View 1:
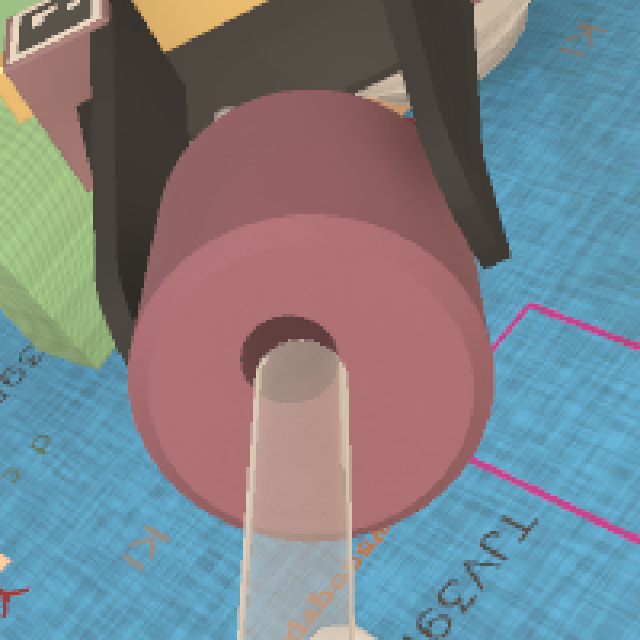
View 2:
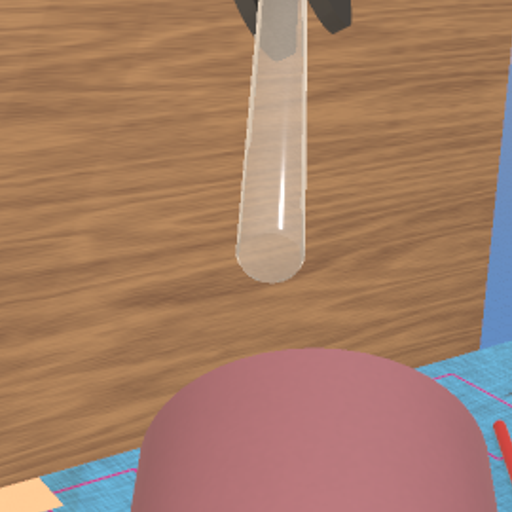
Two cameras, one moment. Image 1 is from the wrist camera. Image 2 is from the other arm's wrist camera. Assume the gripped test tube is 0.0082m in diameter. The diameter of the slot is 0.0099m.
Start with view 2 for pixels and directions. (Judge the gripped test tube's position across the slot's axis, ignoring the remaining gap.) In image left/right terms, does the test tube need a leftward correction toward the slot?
No
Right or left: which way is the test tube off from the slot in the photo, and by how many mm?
Left, 5.5 mm
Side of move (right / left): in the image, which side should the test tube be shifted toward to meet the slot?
Right
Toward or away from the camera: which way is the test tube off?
Toward the camera
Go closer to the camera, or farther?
Farther.
